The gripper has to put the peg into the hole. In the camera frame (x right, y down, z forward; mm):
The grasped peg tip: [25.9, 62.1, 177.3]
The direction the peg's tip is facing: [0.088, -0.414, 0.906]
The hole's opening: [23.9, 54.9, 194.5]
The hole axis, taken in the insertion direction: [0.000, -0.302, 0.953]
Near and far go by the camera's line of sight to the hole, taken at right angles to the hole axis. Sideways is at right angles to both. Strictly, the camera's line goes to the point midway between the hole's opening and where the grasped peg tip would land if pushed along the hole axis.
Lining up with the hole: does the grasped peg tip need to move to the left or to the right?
Left
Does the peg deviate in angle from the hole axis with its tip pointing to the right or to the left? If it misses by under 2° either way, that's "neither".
Right
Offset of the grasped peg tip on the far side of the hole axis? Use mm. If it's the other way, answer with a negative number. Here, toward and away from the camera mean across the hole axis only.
+2
